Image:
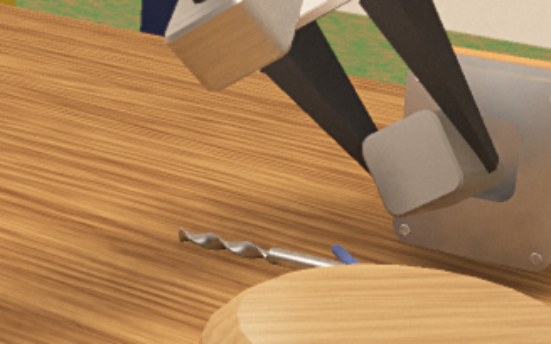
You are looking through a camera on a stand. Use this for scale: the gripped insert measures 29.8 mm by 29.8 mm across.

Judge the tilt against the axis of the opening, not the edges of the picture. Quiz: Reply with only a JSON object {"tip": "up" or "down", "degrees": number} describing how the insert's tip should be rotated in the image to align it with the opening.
{"tip": "up", "degrees": 9.7}
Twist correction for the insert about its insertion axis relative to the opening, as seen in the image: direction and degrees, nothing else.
clockwise 34.3°
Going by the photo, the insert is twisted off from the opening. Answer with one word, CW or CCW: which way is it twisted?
CCW
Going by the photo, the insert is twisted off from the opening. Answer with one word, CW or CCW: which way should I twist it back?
CW
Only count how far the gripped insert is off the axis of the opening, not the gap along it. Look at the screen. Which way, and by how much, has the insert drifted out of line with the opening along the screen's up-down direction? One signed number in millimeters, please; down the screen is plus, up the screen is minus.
-4.2 mm
